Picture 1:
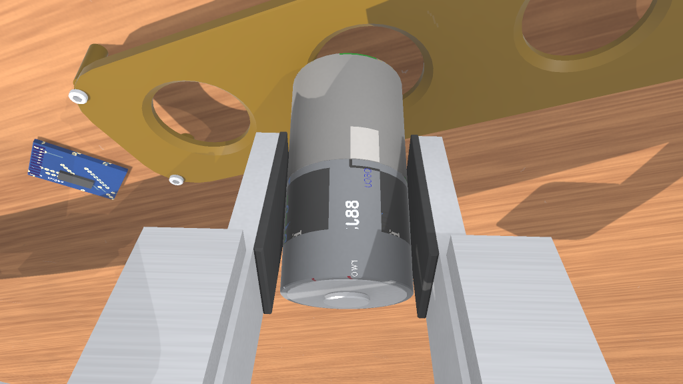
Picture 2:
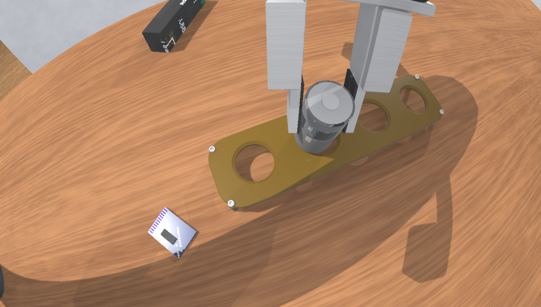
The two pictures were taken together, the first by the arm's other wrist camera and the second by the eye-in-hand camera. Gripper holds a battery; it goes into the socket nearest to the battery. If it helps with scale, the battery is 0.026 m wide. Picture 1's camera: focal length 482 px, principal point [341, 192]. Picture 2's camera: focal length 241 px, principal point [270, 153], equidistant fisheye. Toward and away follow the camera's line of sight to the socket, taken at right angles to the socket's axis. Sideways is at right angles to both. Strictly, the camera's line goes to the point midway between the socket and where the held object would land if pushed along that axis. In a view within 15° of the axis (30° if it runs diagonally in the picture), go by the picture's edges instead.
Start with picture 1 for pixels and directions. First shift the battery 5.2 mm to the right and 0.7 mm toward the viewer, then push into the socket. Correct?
Not yet. Tilt the battery's rear end 7° toward the viewer, pivoting on its tip. Then make that move, and guide it straight in.
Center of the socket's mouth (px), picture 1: [369, 76]
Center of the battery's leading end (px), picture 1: [347, 89]
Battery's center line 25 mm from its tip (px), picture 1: [347, 182]
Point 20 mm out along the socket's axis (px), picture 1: [369, 140]
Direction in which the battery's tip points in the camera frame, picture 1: [0.01, -0.90, 0.43]
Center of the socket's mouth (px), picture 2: [319, 136]
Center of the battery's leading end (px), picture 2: [313, 135]
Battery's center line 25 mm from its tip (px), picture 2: [320, 121]
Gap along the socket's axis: 3.5 mm
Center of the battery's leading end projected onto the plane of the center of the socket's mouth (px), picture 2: [312, 137]
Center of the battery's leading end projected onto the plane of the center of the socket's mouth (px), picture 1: [347, 78]

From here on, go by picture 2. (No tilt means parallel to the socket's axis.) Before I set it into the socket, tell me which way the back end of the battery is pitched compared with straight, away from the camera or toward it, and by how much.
Toward the camera by 6°

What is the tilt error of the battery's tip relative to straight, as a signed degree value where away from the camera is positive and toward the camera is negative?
+6°
